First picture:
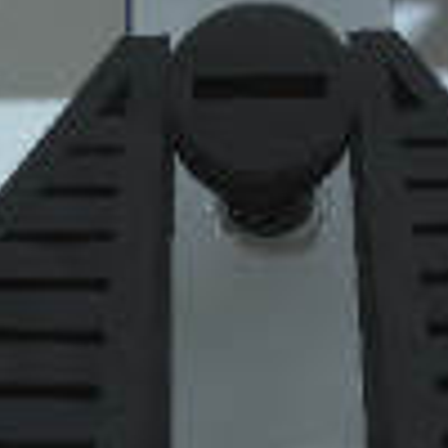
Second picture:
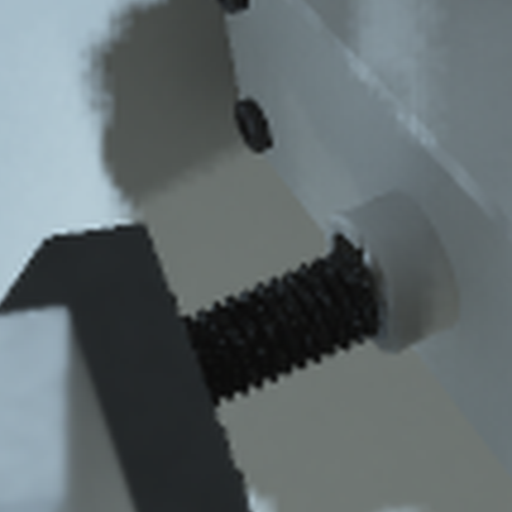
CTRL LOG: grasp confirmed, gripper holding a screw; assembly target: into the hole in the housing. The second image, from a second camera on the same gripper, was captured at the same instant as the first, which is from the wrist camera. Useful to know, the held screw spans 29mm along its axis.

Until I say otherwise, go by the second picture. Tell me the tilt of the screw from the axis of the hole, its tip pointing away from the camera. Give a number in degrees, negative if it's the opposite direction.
0
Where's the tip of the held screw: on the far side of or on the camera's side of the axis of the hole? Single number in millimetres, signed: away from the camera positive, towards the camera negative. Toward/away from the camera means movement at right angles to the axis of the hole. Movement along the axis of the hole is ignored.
0.5
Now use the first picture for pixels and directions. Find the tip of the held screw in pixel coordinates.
[262, 190]
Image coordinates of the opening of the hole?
[269, 191]
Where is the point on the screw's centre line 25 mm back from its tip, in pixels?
[260, 103]
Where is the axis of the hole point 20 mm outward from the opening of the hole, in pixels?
[268, 125]
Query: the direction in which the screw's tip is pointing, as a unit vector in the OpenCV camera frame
[0.00, 0.44, 0.90]
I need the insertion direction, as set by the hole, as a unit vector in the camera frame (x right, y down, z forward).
[0.00, 0.44, 0.90]
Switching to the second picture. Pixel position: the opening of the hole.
[359, 287]
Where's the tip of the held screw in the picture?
[357, 292]
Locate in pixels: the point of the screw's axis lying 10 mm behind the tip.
[245, 342]
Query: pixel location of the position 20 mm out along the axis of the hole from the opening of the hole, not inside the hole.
[130, 387]
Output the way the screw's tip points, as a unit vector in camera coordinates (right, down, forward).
[0.91, -0.38, 0.15]
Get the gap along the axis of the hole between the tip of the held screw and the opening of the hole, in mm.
0.1 mm
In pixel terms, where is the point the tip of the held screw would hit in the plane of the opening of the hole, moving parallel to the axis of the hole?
[359, 291]
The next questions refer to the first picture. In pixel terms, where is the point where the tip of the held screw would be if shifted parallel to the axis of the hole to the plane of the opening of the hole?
[262, 191]
